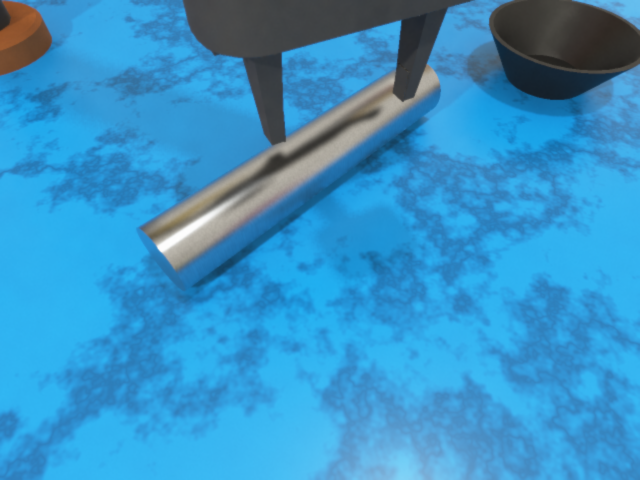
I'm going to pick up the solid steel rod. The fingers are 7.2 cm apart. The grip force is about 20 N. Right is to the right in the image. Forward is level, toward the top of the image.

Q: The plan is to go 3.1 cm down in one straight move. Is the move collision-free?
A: No.
